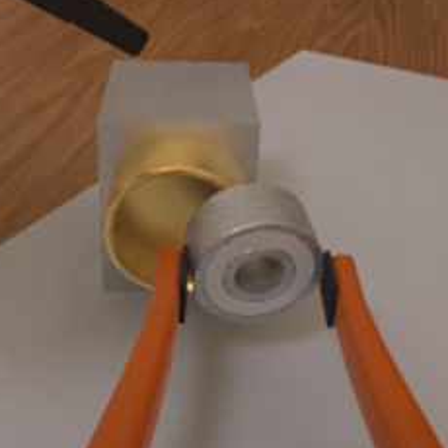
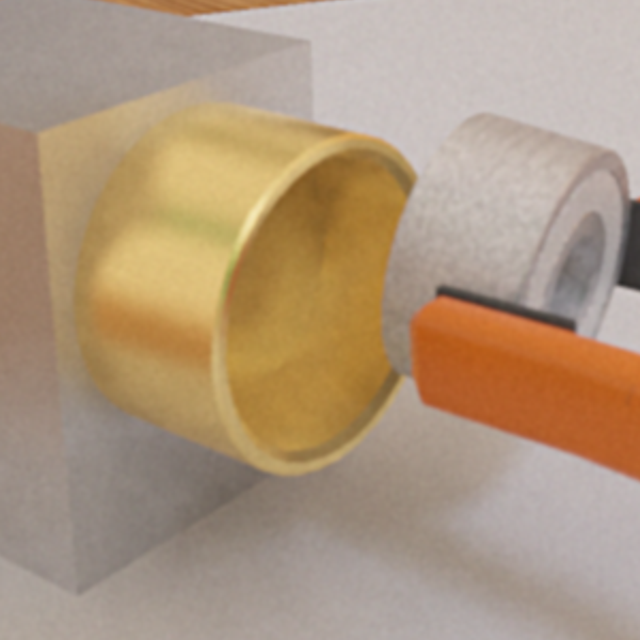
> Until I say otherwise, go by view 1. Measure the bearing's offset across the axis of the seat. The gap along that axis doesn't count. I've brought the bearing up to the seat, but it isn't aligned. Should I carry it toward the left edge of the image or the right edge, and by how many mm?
The left edge, 15 mm

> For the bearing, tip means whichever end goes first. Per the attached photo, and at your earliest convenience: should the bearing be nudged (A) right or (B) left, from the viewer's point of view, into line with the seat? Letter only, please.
B

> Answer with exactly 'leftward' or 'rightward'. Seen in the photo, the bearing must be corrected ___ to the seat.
leftward

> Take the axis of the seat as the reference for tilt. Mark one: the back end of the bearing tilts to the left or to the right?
right

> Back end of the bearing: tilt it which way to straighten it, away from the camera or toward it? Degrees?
Toward the camera, 9°
